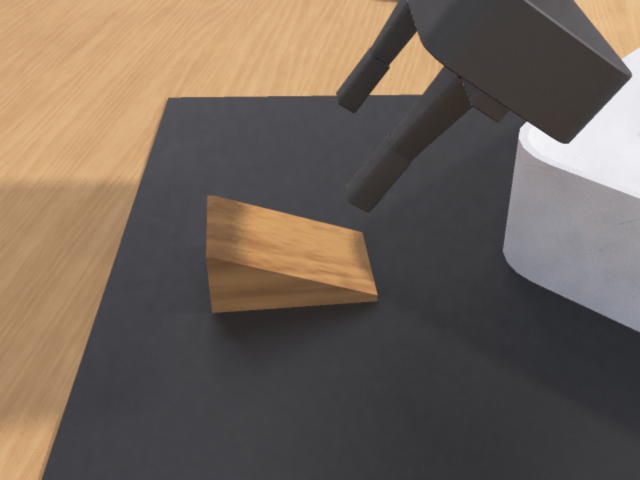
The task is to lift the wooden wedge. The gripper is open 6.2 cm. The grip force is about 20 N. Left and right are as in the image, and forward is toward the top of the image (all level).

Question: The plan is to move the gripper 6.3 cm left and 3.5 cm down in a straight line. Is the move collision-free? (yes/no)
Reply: yes
